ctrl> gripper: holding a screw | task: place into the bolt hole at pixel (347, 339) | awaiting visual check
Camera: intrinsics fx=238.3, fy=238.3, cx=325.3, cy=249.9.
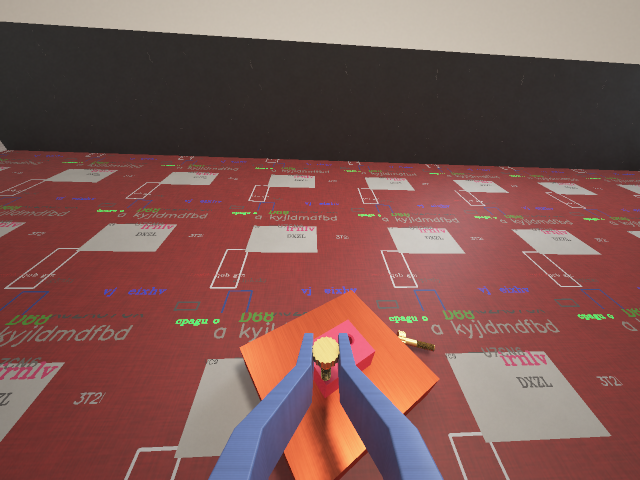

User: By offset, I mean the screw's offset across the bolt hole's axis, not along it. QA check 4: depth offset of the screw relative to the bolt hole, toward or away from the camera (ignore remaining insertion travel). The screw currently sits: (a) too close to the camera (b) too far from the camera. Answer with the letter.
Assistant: a
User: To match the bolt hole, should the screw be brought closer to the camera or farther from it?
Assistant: Farther
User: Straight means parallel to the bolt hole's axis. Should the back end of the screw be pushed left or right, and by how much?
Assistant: Right, 3°
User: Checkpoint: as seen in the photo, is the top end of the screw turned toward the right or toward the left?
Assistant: left
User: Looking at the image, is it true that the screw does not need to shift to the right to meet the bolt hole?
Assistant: No
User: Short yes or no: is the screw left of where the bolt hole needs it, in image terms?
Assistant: Yes
